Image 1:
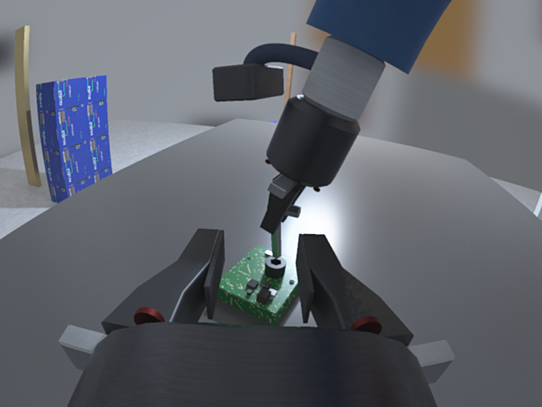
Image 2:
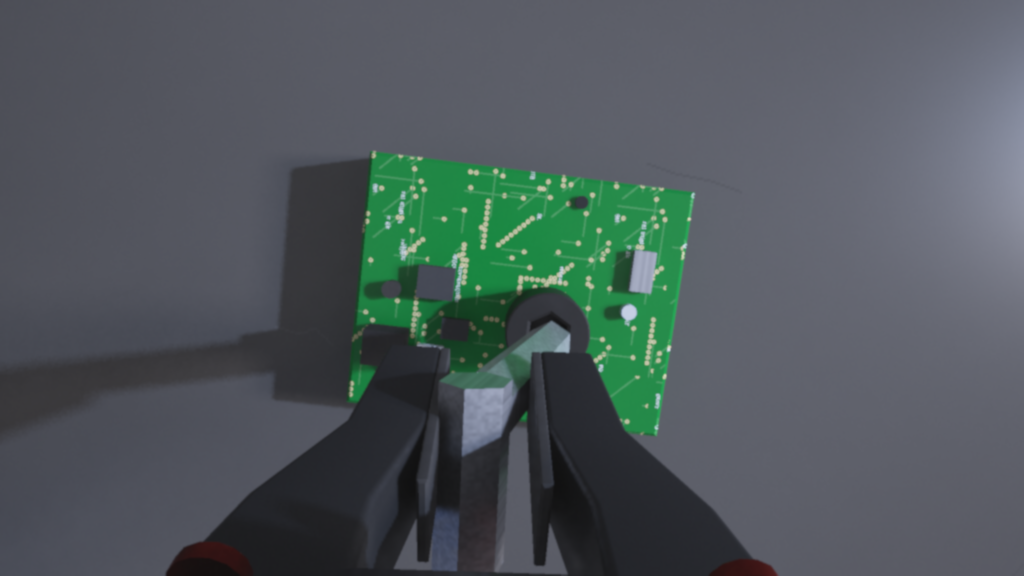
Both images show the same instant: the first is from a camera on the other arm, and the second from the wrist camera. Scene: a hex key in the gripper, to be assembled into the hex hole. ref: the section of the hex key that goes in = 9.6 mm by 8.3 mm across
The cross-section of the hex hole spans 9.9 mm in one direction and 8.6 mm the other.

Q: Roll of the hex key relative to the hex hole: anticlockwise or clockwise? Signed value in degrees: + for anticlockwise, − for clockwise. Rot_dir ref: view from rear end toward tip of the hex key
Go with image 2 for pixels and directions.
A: +4
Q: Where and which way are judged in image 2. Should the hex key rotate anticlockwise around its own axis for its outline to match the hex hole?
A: no
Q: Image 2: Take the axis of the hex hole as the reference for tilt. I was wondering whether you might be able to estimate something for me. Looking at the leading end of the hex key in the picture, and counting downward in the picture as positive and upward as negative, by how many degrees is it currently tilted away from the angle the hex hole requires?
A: +2°
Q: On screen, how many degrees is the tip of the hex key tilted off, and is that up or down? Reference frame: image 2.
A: 2°, down
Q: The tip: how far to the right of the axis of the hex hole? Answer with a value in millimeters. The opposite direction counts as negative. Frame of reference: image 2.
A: 0
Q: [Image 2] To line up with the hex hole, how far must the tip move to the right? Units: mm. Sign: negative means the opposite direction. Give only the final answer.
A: 0
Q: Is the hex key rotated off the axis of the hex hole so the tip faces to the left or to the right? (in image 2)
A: right
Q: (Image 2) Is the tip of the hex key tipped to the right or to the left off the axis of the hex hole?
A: right
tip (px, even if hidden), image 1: (276, 255)
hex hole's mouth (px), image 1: (275, 261)
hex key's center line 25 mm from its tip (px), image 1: (276, 235)
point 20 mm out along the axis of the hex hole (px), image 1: (278, 243)
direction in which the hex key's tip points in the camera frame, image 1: [0.04, 0.78, 0.63]
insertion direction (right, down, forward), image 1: [-0.09, 0.90, 0.43]
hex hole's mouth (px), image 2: (547, 335)
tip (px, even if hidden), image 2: (550, 342)
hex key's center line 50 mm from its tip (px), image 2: (489, 402)
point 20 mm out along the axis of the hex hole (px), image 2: (556, 355)
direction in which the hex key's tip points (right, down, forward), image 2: [0.23, -0.08, 0.97]
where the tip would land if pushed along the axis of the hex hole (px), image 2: (547, 335)
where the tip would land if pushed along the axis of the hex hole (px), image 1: (275, 261)
